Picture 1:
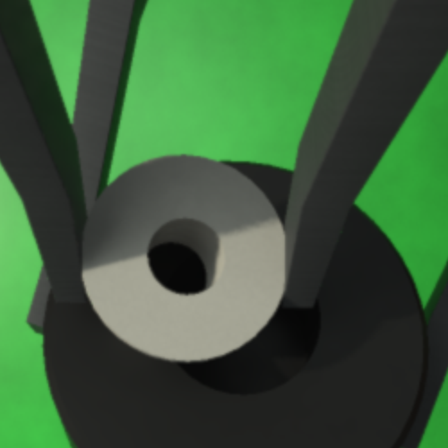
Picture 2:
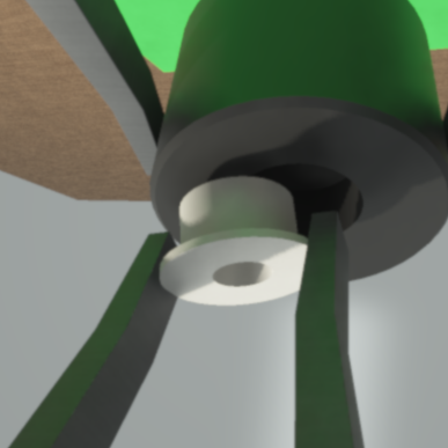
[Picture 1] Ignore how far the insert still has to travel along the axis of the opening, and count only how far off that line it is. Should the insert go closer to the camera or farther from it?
Closer

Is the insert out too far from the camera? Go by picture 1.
Yes

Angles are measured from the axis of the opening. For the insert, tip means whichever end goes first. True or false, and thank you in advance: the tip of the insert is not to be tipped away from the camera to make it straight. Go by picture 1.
True

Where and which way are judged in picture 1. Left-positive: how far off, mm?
15 mm

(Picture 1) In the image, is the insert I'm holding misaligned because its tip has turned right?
No

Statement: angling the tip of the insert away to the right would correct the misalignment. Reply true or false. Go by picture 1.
true
